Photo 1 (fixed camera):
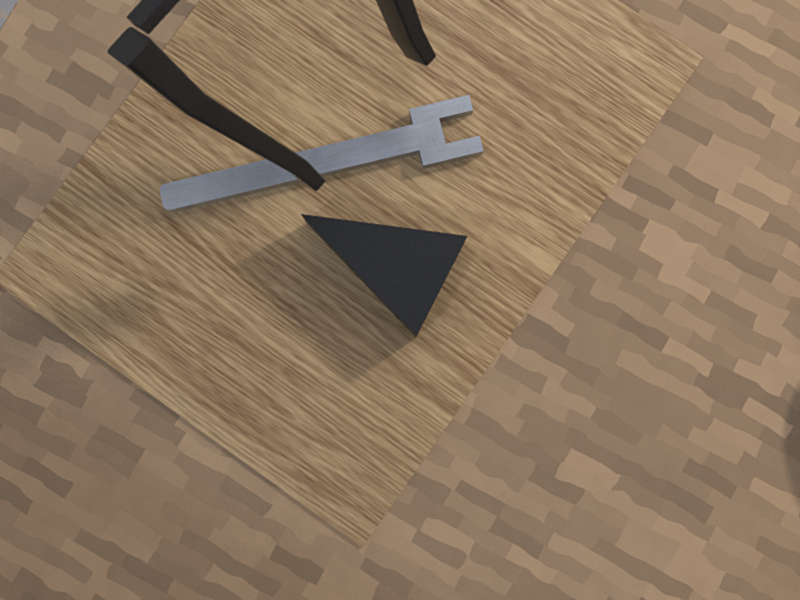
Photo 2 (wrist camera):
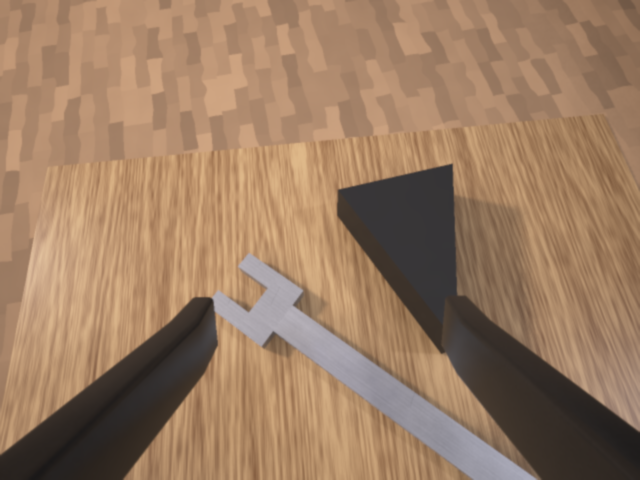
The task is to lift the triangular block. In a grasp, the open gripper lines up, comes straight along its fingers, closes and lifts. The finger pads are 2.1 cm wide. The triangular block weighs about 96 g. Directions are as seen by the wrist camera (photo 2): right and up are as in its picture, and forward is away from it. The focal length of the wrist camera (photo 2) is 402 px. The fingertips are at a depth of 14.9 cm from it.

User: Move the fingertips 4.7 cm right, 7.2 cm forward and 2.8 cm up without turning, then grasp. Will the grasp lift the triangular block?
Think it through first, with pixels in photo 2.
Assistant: Open fingertips: (335, 244) and (489, 242)
Their height above the table: 2.4 cm
Way in: clear.
The fingers overlap it by 2.0 cm from their tips.
Width at the pads: 4.6 cm
Once gripped, the pads press on it about 20° from head-on.
Weight: about 96 g
Center of mass: (409, 238)
The pads can hold that.
Answer: Yes
